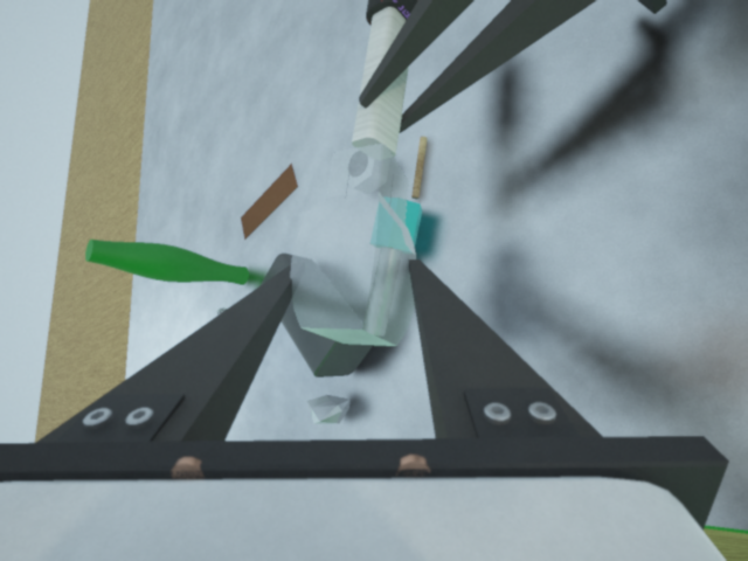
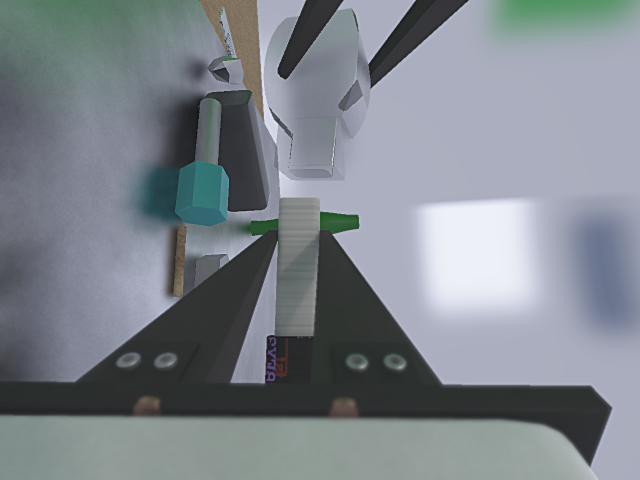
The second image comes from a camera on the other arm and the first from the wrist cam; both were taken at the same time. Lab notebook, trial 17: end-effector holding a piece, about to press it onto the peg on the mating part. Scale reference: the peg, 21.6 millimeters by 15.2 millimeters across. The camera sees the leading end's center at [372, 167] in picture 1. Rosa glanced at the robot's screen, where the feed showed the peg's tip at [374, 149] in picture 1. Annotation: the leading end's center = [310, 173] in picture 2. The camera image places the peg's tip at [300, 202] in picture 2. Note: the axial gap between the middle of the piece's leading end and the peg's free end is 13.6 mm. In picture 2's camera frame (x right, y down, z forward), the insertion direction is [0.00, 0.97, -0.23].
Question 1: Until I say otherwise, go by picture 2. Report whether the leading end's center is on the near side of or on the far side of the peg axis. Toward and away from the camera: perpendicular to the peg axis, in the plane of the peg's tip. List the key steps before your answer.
Picture 2: leading end at [310, 173], peg at [300, 202]
Picture 1: leading end at [372, 167], peg at [374, 149]
Let g be the gap along the axis, d the offset away from picture 2's camera, and s the offset to the right in picture 2
s ≈ 5.4 mm
In picture 2 it looks 15.3 mm out along the axis: 0.94 g - 0.34 d + 0.01 s = 15.3
In picture 1 it looks 0.8 mm across the axis (right is positive): -0.66 d - 0.75 s = 0.8
Solving: g = 13.6 mm, d = -7.3 mm
So: near side
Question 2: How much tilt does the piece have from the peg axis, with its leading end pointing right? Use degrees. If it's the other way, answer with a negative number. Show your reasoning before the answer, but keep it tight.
Leading end at [310, 173]
50 mm back along its center line: [319, 84]
If it were straight, that would be at [311, 91]
The difference has a component of 7.6 px right
At about 1.81 px/mm, that's 7.6 / 1.81 = 4.2 mm
Its rear end leans asin(4.2 / 50) = 5° that way, so its leading end points left
So: -5
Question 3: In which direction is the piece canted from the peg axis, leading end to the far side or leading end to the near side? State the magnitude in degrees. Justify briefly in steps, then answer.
Leading end at [310, 173]
50 mm back along its center line: [319, 84]
If it were straight, that would be at [311, 91]
The difference has a component of 8.5 px to the near side
At about 1.21 px/mm, that's 8.5 / 1.21 = 7.0 mm
Its rear end leans asin(7.0 / 50) = 8° that way, so its leading end points to the far side
So: 8° to the far side
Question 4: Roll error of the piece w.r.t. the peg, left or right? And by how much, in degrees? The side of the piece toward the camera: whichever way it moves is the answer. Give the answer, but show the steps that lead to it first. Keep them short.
Across its leading end, its midline runs from [282, 173] to [340, 173]
Matched to the peg, that would run from [280, 170] to [341, 176]
So it's rolled about 16° left
So: 16° left
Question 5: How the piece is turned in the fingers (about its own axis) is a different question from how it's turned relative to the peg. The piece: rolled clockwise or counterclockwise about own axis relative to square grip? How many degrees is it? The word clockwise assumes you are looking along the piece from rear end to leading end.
22° counterclockwise
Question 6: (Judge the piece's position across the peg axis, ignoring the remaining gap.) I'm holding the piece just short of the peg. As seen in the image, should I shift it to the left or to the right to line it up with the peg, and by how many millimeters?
To the left, 5.4 mm
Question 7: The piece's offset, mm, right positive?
5.4 mm
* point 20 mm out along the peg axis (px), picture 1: [368, 187]
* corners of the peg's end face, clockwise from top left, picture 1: [348, 142], [371, 135], [399, 155], [376, 161]
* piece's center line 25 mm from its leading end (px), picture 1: [366, 215]
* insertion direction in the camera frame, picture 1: [0.15, -0.98, 0.13]
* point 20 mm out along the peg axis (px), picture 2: [300, 168]
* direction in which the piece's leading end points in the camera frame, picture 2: [-0.10, 0.99, -0.10]
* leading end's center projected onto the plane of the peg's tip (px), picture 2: [310, 197]
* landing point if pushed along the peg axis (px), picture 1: [376, 141]
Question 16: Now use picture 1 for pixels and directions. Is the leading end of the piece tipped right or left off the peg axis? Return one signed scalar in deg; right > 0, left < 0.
-2
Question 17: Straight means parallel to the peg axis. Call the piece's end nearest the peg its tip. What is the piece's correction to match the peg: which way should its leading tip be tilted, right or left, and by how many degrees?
Right, 2 degrees
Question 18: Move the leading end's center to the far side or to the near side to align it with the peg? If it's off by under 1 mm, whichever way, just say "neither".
far side
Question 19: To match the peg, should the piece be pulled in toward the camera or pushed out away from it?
Pushed out
